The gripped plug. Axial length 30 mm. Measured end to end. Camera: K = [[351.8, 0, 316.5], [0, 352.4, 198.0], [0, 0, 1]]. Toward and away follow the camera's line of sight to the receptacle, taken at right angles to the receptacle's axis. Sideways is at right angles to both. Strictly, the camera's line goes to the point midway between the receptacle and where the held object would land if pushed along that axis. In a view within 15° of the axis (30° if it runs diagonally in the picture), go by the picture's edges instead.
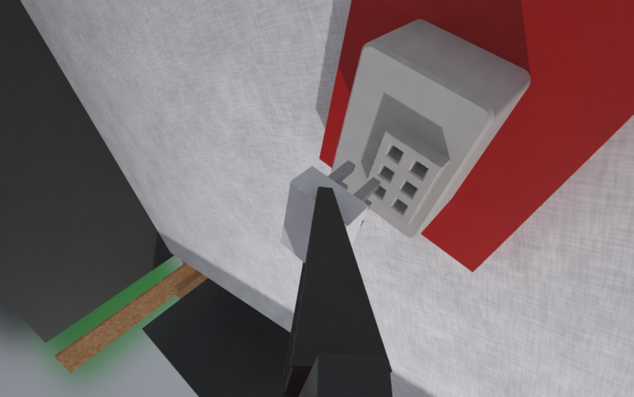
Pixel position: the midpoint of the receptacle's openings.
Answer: [396, 181]
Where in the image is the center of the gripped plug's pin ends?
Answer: [355, 194]
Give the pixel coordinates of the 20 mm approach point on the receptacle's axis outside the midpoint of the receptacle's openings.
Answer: [370, 205]
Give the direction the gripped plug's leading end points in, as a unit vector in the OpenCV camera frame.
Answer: [0.63, -0.51, 0.59]
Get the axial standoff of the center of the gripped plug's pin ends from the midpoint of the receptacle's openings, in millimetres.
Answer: 20.0 mm
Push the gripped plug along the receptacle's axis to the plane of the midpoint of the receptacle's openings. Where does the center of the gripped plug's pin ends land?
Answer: [382, 171]
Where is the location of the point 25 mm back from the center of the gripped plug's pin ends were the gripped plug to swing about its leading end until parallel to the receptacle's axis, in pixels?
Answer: [315, 228]
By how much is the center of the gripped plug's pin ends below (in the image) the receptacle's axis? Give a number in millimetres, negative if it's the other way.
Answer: -7.3
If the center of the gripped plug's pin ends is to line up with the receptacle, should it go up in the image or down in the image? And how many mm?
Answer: Down, 7.3 mm
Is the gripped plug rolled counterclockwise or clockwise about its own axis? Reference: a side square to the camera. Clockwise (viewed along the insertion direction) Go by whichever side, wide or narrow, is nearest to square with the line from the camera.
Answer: Counterclockwise
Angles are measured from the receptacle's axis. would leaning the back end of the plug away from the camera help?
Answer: yes
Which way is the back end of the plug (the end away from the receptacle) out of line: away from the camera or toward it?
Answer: Toward it
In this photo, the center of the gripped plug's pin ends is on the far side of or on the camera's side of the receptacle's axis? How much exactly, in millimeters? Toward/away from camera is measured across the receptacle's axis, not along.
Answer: Far side, 2.4 mm
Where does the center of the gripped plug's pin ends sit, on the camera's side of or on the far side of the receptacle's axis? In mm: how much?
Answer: Far side, 2.4 mm
